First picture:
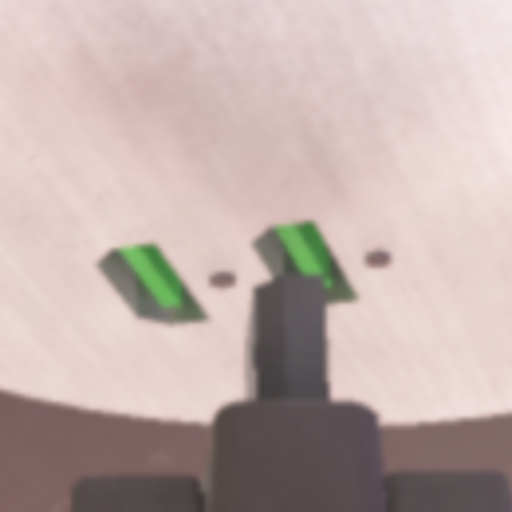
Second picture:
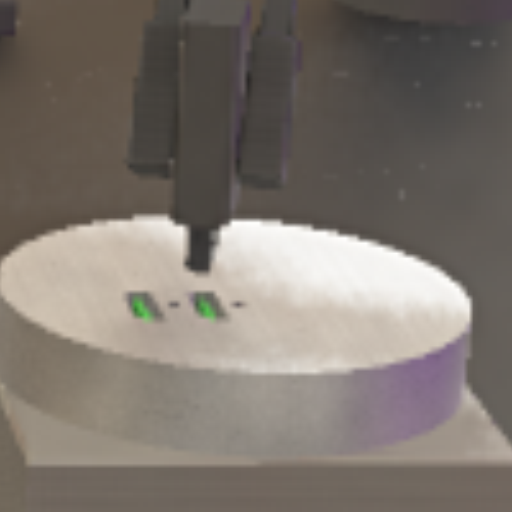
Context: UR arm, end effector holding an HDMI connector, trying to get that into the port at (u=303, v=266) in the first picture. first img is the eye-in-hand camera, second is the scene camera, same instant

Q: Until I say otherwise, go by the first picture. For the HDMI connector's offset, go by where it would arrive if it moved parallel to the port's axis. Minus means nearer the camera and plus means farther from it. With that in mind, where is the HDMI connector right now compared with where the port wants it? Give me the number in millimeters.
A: -6.4 mm
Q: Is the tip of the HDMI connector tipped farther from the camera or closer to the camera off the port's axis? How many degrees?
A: 1° closer
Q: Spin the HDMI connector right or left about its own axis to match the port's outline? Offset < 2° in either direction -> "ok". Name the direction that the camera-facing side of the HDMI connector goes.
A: Left
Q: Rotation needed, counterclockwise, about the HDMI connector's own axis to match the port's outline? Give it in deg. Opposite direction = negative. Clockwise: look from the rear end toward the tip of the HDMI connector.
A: 18
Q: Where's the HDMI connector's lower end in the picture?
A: (282, 313)
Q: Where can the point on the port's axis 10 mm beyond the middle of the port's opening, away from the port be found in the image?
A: (311, 409)
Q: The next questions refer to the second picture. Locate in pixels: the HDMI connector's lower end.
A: (201, 260)
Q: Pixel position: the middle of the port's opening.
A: (207, 305)
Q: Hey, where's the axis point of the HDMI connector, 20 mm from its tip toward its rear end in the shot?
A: (208, 149)
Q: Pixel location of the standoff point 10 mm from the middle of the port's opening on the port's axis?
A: (211, 249)
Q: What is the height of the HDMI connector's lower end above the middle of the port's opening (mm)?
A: 5.8
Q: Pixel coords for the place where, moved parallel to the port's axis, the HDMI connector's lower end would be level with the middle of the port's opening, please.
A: (198, 292)
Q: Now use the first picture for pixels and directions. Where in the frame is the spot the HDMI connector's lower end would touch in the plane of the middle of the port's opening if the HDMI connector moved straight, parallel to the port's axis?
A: (277, 229)
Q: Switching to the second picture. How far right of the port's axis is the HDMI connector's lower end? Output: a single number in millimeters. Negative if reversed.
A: -1.7
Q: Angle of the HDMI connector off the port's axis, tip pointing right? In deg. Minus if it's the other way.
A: 1
